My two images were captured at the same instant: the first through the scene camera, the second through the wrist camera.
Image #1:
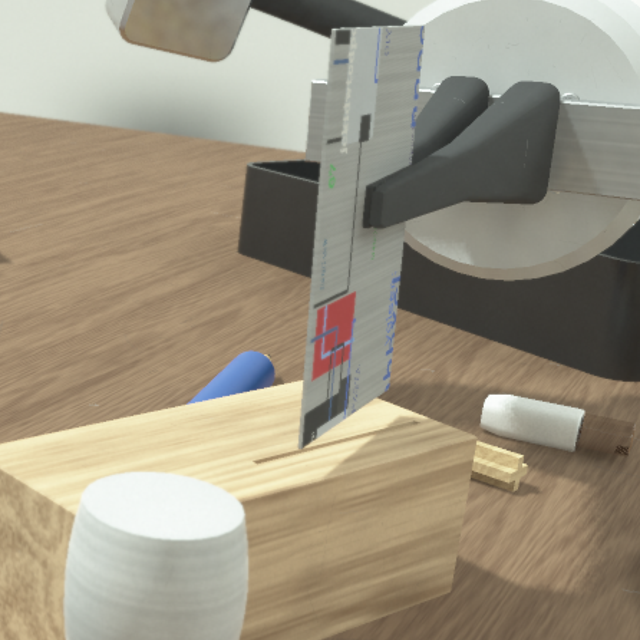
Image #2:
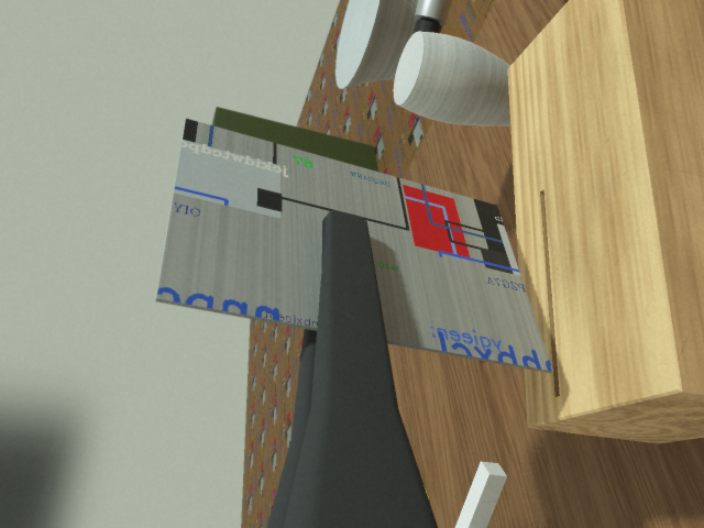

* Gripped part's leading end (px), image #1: (346, 417)
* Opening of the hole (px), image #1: (340, 441)
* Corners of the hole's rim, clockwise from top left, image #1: (253, 460), (412, 421), (418, 423), (259, 463)
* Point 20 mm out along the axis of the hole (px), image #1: (351, 358)
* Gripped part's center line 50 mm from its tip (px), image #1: (366, 197)
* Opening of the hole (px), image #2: (549, 286)
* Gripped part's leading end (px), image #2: (521, 280)
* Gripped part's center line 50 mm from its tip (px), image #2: (335, 235)
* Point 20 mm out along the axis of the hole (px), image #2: (478, 272)
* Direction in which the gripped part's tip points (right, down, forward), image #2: [0.92, 0.21, 0.33]
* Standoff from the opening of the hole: 6.7 mm
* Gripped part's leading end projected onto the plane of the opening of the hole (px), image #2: (544, 284)
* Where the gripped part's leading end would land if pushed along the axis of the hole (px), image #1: (342, 444)
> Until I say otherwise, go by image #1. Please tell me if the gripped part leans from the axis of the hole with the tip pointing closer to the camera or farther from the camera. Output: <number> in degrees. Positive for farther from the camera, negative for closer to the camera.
-1
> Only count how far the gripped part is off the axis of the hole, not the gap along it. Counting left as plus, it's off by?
-0.7 mm
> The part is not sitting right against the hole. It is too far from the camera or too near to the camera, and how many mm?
Too near to the camera, by 2.1 mm.
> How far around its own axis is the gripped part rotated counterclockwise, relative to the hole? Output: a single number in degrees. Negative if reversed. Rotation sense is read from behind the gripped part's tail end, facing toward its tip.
20
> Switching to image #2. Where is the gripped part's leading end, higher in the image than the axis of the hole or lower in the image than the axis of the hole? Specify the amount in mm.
Higher, 0.3 mm
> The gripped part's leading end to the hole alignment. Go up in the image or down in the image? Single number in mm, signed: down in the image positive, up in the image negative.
0.3
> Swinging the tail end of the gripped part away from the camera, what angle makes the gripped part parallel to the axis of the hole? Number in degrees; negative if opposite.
2
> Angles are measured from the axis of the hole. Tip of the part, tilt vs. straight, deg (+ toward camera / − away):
-2°
